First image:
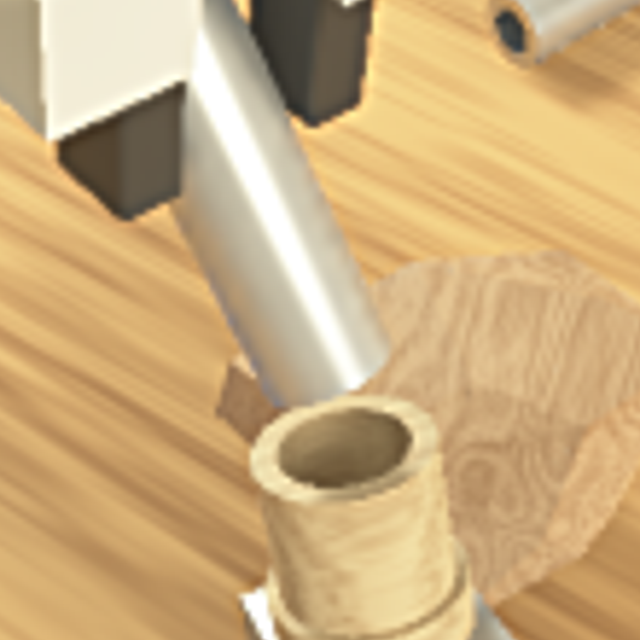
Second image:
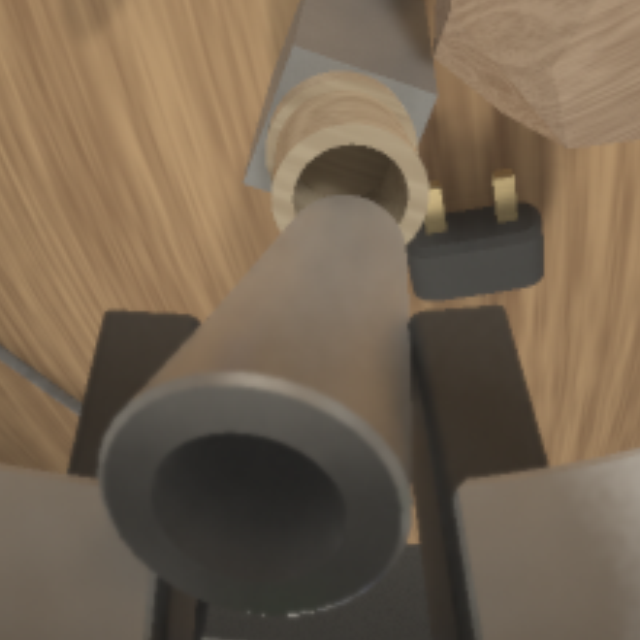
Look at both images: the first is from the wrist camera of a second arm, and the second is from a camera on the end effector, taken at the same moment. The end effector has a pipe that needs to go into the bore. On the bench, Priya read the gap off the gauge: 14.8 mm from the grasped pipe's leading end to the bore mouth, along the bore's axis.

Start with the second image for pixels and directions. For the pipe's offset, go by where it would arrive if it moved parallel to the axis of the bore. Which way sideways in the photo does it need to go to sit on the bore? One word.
right

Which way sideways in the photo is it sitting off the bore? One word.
left

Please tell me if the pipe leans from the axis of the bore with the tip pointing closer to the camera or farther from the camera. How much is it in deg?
15 deg farther

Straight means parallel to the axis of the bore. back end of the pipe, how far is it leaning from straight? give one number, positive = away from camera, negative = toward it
-15°

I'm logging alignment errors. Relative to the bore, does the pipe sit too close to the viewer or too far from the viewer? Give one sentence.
It sits too far from the viewer.

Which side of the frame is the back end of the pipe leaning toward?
Left

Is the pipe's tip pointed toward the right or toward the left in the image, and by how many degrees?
Toward the right, 6°
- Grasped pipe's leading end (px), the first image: [329, 368]
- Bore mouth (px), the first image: [343, 447]
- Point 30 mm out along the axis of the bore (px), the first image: [308, 251]
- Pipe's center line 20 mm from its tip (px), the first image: [263, 234]
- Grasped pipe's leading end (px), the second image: [343, 255]
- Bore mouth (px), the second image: [350, 198]
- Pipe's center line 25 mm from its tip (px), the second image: [324, 308]
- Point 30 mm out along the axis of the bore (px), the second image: [368, 290]
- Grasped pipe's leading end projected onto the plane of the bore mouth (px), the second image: [338, 214]
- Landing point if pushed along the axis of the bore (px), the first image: [345, 461]
